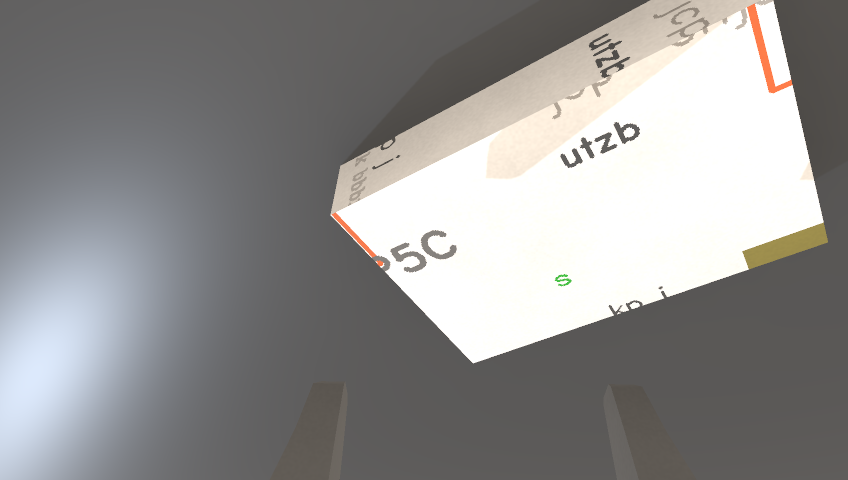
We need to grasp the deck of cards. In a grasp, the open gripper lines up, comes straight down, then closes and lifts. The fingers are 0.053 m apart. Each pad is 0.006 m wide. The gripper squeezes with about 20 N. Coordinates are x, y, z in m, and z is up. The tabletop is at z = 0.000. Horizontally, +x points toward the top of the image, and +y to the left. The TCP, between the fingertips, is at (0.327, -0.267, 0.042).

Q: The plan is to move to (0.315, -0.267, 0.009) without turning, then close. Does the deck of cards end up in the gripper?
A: No.

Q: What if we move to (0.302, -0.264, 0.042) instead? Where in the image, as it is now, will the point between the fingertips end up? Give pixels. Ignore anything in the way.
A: (459, 449)

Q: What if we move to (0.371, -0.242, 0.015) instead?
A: (350, 136)

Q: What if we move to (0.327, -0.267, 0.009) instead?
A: (469, 273)
